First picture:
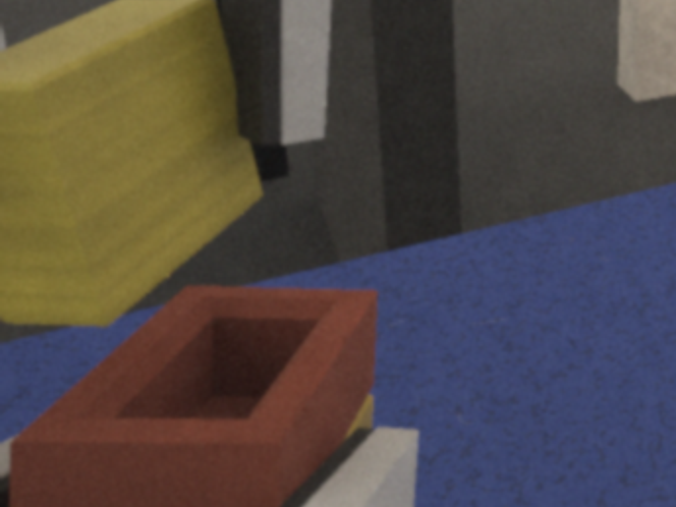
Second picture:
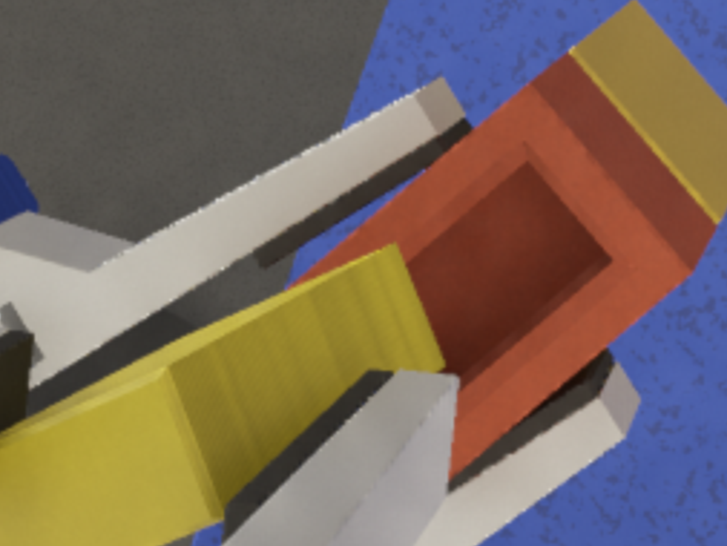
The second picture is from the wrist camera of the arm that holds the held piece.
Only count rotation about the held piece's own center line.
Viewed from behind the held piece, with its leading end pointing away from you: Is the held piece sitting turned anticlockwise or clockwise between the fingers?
Anticlockwise

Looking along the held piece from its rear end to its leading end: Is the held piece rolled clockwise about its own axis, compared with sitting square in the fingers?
No

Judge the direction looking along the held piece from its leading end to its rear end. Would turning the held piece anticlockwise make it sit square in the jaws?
Yes
